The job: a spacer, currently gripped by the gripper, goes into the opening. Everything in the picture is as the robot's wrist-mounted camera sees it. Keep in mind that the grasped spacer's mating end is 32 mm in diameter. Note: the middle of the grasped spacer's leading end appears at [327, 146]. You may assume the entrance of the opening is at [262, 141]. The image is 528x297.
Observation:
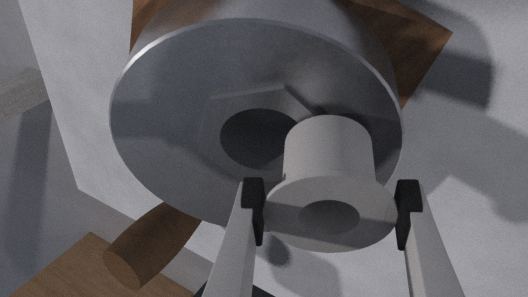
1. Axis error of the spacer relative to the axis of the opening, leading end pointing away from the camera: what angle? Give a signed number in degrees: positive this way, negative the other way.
-1.3
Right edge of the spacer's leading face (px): [371, 148]
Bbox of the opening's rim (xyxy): [219, 108, 306, 170]
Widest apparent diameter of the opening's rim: 87 px
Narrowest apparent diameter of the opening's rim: 61 px
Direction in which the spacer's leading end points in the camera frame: [0.08, -0.73, 0.68]
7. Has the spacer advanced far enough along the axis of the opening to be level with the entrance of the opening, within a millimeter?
Yes
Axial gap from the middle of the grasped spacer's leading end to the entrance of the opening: 0.5 mm
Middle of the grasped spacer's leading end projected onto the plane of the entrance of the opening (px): [327, 145]
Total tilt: 1.3°
